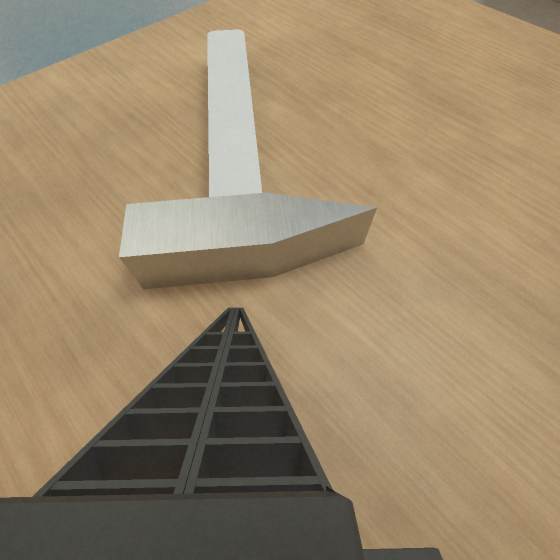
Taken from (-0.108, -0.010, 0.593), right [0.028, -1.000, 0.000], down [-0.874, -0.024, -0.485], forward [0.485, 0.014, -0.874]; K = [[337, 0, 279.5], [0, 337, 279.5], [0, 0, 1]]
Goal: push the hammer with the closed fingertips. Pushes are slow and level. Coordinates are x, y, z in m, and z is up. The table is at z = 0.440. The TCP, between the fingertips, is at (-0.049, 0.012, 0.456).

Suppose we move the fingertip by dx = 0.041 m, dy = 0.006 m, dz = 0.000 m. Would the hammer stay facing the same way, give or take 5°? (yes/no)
yes

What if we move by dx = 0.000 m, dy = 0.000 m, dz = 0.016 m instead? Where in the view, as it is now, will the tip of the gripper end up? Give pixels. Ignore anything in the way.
(232, 295)

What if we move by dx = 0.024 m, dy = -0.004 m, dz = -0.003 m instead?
(249, 268)
